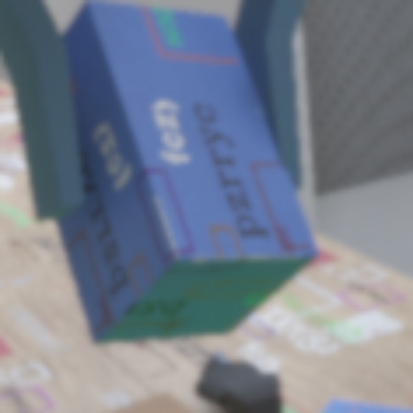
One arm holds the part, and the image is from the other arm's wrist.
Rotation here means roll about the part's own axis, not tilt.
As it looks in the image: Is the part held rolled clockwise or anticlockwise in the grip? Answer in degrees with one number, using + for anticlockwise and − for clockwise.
-16

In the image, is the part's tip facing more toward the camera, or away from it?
toward

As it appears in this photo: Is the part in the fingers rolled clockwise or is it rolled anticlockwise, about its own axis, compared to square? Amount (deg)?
clockwise, 16°

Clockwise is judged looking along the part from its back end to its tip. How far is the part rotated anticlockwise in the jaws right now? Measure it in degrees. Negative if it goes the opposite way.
16

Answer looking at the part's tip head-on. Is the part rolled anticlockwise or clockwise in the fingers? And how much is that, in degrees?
clockwise, 16°
